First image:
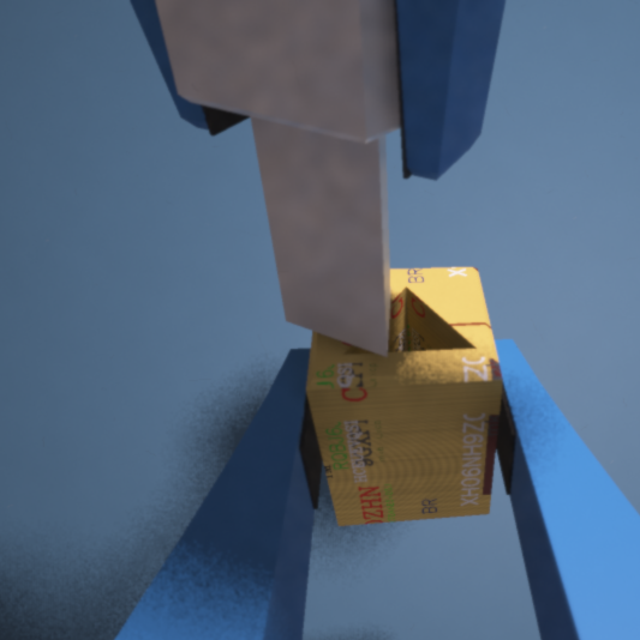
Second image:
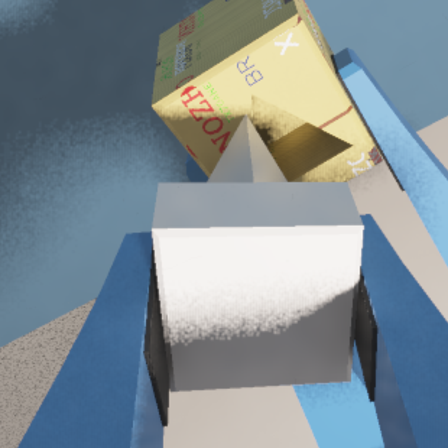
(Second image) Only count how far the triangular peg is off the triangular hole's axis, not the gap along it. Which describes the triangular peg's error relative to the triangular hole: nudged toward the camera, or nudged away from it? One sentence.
It's nudged away from the camera.
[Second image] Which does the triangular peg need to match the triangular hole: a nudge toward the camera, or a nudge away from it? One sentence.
It needs a nudge toward the camera.
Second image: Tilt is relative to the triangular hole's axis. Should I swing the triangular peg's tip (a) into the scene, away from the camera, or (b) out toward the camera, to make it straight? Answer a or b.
b
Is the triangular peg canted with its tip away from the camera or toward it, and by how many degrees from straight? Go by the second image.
Tip away from the camera, 5°
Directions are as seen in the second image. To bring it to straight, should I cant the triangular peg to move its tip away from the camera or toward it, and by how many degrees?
Tip toward the camera, 5°
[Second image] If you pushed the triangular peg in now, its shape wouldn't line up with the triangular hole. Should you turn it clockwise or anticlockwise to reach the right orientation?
Turn it anticlockwise.
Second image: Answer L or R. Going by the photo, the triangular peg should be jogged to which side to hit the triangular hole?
R
